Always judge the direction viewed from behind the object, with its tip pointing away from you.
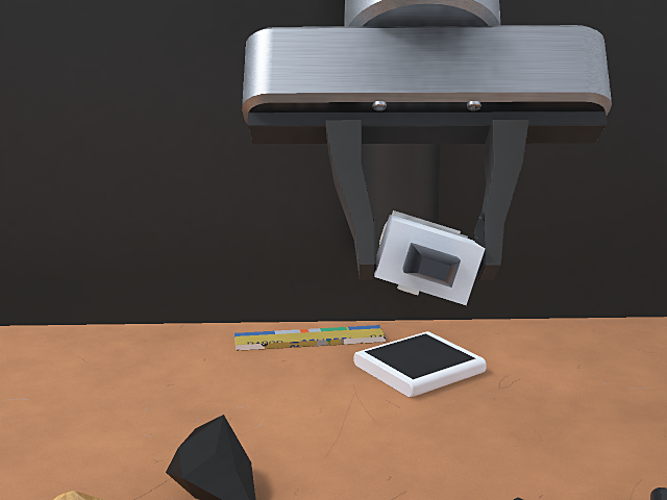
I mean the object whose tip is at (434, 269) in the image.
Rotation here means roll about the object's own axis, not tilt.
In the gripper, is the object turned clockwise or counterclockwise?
counterclockwise
